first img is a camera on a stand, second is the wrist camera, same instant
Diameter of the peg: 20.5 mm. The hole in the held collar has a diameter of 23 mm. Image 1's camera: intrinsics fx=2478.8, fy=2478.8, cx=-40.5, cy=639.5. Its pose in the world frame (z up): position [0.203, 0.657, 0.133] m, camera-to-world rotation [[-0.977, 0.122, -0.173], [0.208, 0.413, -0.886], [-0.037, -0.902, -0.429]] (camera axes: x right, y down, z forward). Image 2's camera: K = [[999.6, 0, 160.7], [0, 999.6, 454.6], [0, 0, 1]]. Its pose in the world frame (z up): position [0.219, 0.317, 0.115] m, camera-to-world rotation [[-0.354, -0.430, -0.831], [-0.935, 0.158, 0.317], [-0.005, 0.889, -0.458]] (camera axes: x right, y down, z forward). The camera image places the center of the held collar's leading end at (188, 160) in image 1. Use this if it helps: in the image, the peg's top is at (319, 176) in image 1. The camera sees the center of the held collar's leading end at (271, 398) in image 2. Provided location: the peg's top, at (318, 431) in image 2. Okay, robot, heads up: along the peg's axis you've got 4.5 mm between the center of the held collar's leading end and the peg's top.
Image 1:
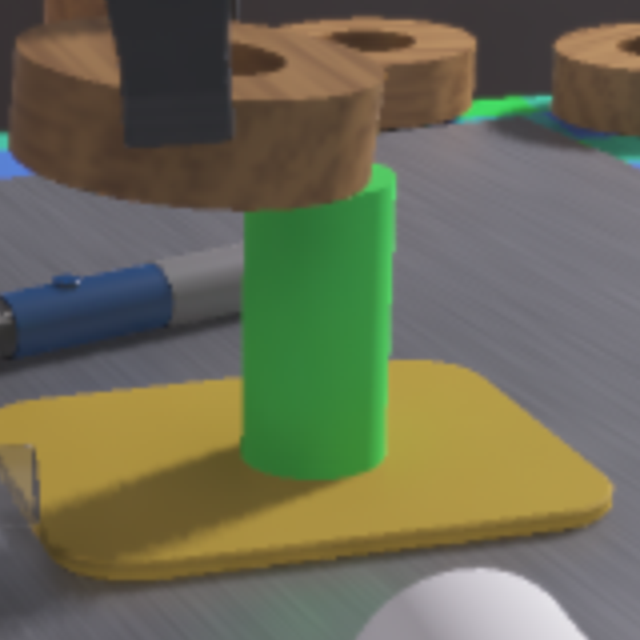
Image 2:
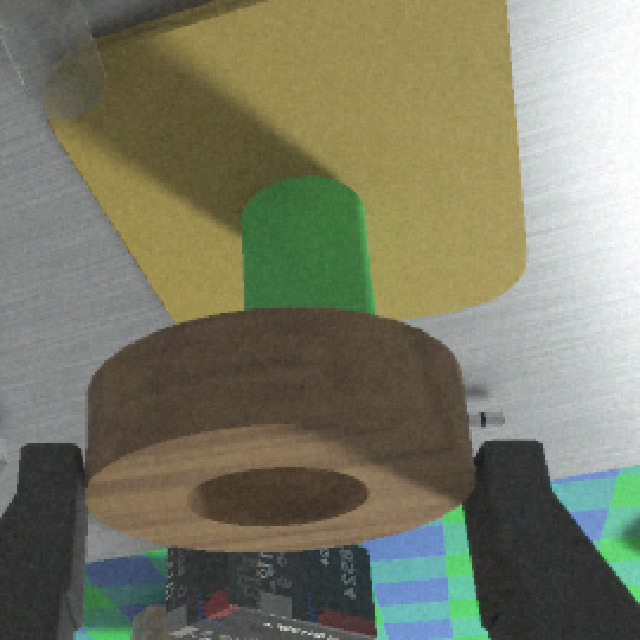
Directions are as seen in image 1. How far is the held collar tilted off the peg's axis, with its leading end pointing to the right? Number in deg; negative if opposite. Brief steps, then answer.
Leading end at (188, 160)
10 mm back along its center line: (196, 86)
If it were straight, that would be at (188, 86)
The difference has a component of 7.6 px to the right
At about 7.62 px/mm, that's 7.6 / 7.62 = 1.0 mm
Its rear end leans asin(1.0 / 10) = 6° that way, so its leading end points to the left
Answer: -6
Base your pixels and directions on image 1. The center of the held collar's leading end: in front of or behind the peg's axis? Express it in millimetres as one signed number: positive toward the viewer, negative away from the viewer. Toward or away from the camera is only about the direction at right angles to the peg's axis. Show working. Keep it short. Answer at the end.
Image 1: leading end at (188, 160), peg at (319, 176)
Image 2: leading end at (271, 398), peg at (318, 431)
Let g be the gap along the axis, d the offset away from image 1's camera, and s the offset to the right in image 1
s ≈ -17.6 mm
In image 1 it looks 2.1 mm out along the axis: 0.97 g + 0.26 d + 0.01 s = 2.1
In image 2 it looks -5.8 mm across the axis (right is positive): 0.99 d - 0.13 s = -5.8
Solving: g = 4.5 mm, d = -8.2 mm
Answer: 8.2
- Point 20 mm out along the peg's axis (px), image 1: (323, 28)
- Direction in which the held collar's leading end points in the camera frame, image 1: [-0.06, 0.90, 0.43]
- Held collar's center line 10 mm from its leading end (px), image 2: (275, 469)
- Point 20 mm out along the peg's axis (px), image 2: (328, 557)
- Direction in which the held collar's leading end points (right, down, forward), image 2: [-0.01, -0.93, 0.37]
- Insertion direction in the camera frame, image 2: [0.00, -0.89, 0.46]
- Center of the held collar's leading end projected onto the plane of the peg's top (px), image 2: (269, 369)
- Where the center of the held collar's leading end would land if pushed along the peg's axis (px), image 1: (188, 193)
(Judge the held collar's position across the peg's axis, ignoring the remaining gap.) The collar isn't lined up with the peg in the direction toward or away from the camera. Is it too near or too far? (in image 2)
Too near
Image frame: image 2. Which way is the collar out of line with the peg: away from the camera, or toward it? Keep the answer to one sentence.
It is out of line toward the camera.
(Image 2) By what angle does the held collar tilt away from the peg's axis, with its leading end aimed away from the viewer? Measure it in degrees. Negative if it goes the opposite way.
-6
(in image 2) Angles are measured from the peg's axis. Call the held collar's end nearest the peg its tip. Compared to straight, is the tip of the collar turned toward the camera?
Yes
